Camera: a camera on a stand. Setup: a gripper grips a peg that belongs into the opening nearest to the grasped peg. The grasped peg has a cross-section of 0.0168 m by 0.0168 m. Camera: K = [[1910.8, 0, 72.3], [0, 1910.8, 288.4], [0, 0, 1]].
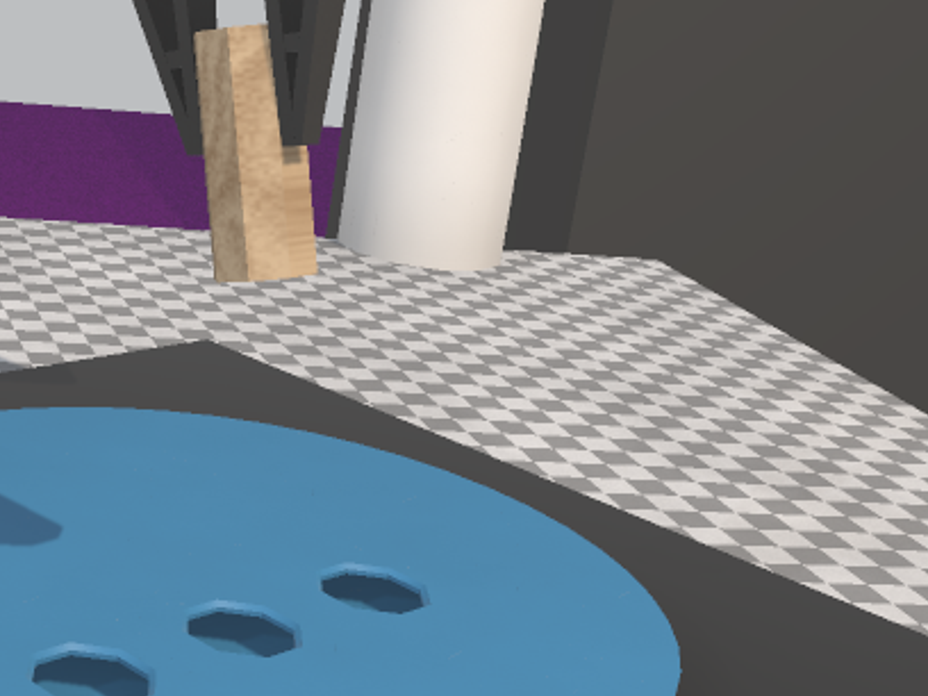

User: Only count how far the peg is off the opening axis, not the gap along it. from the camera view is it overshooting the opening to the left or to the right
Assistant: to the left
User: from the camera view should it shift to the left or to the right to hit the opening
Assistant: to the right
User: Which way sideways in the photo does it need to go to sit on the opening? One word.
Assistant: right
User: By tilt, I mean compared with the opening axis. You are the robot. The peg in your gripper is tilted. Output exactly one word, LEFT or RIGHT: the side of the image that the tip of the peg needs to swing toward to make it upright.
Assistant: LEFT
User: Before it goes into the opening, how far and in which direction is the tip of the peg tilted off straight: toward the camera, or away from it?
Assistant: 11° toward the camera
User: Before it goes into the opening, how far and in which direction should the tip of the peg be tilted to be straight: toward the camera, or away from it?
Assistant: 11° away from the camera
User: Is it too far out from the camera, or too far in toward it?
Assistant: Too far in toward the camera, 3.4 mm.
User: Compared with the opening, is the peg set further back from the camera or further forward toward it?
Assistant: Further forward
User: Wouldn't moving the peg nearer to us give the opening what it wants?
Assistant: No
